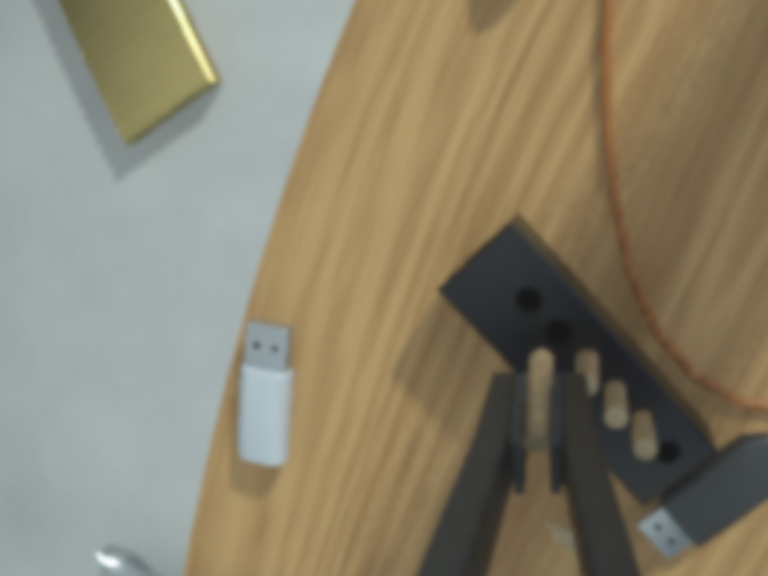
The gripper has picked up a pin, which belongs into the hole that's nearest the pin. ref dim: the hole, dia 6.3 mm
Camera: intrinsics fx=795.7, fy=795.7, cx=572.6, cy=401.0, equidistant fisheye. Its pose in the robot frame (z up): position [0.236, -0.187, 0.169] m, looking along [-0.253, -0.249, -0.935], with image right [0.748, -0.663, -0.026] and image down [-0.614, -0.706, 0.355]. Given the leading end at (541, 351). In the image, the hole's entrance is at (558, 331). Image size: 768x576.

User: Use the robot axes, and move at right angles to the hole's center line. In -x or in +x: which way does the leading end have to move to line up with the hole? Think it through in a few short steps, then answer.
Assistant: Move right ≈ 2.8 mm, along [0.61, -0.79, 0.00]
Move away from the camera ≈ -2.1 mm, along [-0.79, -0.61, 0.00]
x: 2.8 × 0.61 + -2.1 × -0.79 = 3.4 mm
Answer: +x

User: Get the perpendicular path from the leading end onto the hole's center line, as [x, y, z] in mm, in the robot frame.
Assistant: [3.4, -0.9, 0.0]

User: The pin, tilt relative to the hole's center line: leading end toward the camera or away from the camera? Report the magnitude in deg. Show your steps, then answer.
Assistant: Leading end at (541, 351)
20 mm back along its center line: (538, 412)
If it were straight, that would be at (535, 381)
The difference has a component of 31.6 px away from the camera
At about 4.75 px/mm, that's 31.6 / 4.75 = 6.7 mm
Its back end leans asin(6.7 / 20) = 20° that way, so its leading end points toward the camera
Answer: Toward, 20°

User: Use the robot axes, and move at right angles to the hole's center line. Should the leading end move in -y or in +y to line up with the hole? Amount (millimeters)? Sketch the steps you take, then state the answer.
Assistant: Move right ≈ 2.8 mm, along [0.61, -0.79, 0.00]
Move away from the camera ≈ -2.1 mm, along [-0.79, -0.61, 0.00]
y: 2.8 × -0.79 + -2.1 × -0.61 = -0.9 mm
Answer: -y, 0.9 mm

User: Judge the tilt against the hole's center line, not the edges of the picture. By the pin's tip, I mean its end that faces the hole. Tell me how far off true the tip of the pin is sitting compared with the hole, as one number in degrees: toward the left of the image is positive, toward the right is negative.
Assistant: 5°

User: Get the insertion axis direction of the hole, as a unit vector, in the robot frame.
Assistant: [0.00, 0.00, -1.00]

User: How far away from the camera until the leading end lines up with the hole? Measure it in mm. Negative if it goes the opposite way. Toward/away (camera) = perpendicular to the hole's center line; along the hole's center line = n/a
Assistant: -2.1

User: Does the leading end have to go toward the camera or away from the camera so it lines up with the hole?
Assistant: Toward

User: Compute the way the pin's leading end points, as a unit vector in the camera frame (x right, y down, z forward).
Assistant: [0.00, -0.65, 0.76]

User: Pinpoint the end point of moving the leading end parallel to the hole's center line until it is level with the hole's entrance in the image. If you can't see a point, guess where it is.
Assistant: (544, 338)
